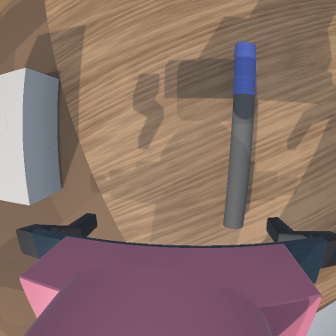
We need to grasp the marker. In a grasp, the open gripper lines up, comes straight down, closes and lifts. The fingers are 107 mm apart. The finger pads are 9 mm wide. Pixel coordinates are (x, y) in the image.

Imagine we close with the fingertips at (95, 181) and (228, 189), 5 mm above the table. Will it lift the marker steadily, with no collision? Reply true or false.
false
